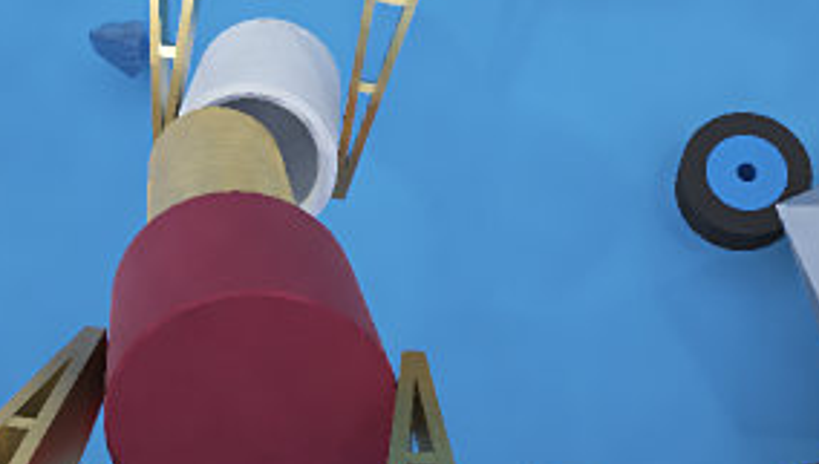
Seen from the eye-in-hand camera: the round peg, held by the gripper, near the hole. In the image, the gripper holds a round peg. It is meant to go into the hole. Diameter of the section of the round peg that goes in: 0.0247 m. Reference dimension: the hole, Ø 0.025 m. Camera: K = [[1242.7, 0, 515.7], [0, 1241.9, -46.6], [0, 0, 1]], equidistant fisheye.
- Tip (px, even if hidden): (215,169)
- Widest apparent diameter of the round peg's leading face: 118 px
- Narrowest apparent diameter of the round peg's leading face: 112 px
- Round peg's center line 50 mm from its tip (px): (230,276)
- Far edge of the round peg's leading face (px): (202,223)
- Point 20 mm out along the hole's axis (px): (241,209)
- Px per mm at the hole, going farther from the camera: 5.0
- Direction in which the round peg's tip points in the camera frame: [-0.27, -0.15, 0.95]
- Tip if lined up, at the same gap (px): (250,169)
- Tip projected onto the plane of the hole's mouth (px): (216,164)

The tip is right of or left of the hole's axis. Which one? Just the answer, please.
Left

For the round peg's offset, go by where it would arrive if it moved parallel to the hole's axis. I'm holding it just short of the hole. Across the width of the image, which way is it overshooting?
To the left.

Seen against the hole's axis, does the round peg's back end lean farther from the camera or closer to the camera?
Closer

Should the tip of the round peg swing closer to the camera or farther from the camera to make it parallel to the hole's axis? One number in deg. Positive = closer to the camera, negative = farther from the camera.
+7

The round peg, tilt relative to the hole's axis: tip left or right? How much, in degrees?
Left, 7°

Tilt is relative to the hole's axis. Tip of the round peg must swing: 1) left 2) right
2
